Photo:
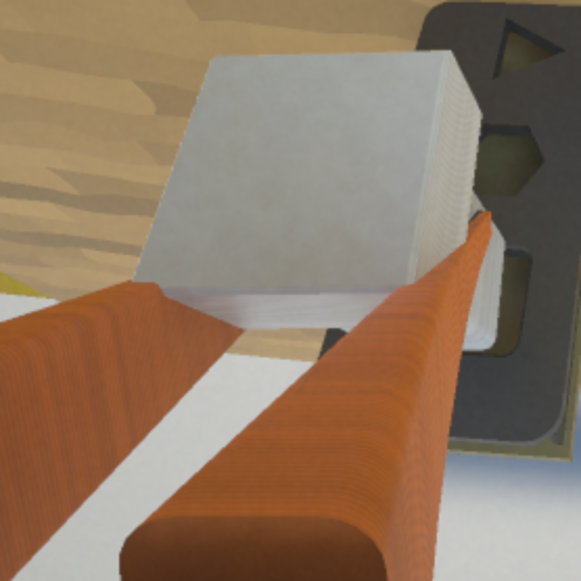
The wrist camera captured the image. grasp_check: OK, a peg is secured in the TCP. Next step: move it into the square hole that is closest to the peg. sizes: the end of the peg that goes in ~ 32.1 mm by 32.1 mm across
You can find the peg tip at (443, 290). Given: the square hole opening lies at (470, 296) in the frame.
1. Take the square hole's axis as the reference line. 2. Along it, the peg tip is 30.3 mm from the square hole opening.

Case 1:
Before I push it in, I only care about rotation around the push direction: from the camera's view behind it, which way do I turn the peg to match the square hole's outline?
Clockwise
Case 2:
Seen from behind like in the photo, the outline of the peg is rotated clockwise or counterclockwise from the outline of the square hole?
counterclockwise
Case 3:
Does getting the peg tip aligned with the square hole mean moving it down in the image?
no
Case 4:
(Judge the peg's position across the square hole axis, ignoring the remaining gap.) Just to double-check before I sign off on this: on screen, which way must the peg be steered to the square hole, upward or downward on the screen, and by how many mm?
Upward, 8.4 mm
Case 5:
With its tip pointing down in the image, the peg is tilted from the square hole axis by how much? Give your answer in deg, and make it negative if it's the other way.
-4
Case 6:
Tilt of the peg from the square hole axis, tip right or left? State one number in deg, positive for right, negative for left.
1
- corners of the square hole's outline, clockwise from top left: (430, 243), (532, 249), (514, 355), (404, 347)
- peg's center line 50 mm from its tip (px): (375, 228)
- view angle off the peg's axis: 23°
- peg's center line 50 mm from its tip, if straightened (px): (383, 213)
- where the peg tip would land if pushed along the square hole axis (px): (468, 322)
